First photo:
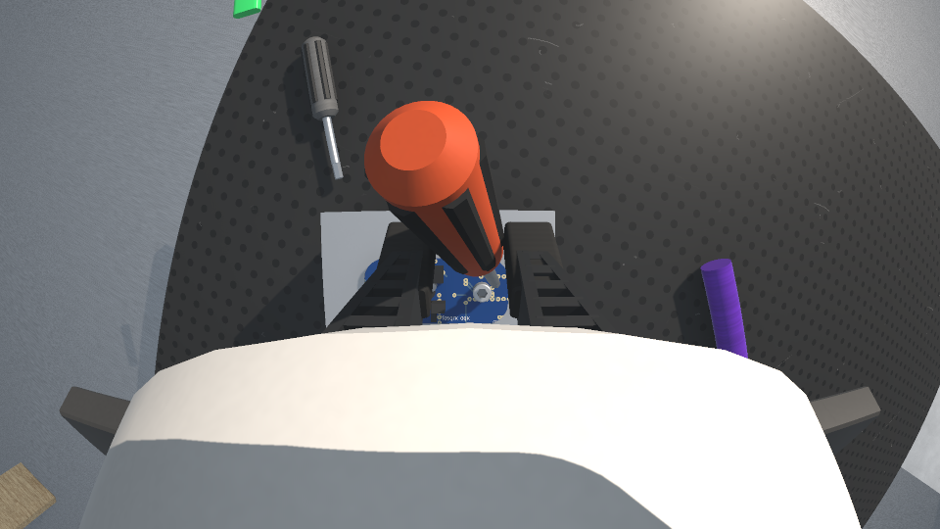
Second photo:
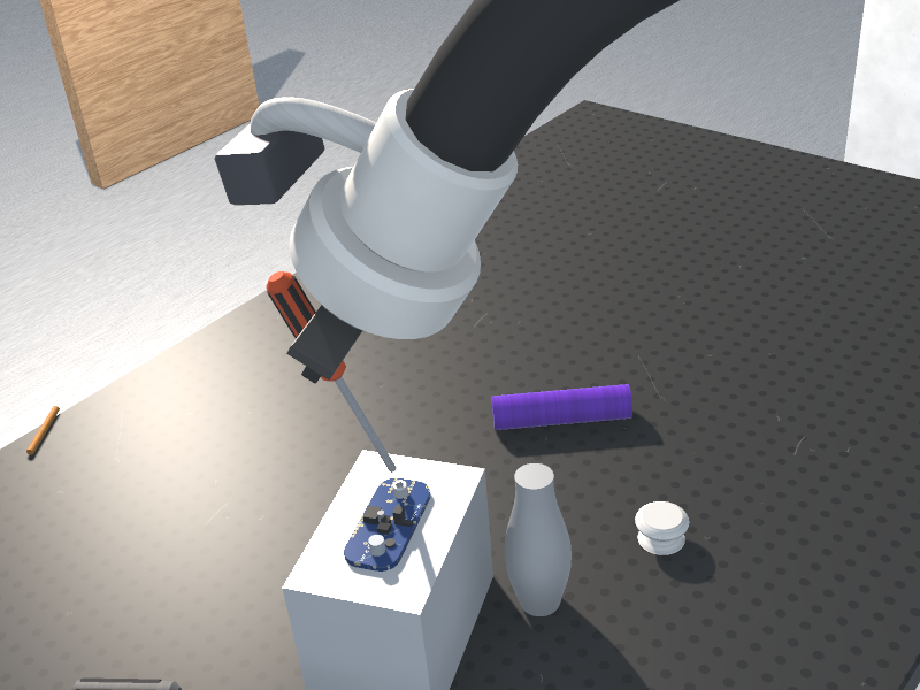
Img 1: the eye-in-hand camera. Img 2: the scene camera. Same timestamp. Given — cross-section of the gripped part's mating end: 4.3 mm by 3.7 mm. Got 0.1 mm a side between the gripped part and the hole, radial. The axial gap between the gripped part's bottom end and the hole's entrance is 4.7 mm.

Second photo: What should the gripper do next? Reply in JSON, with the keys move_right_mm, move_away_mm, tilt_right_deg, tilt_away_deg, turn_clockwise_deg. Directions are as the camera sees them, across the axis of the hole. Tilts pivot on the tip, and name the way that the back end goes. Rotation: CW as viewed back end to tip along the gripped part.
{"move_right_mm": 2.2, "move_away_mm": -6.9, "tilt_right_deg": 18, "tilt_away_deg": -1, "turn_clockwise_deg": 0}
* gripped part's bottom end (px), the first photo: [495, 283]
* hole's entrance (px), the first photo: [482, 293]
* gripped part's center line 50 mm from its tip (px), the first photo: [483, 263]
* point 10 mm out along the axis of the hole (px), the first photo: [482, 298]
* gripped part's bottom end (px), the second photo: [393, 469]
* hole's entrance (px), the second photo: [399, 484]
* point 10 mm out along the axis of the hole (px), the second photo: [397, 470]
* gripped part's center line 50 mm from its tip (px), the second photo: [351, 401]
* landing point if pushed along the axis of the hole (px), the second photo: [394, 476]
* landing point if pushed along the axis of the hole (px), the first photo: [494, 281]
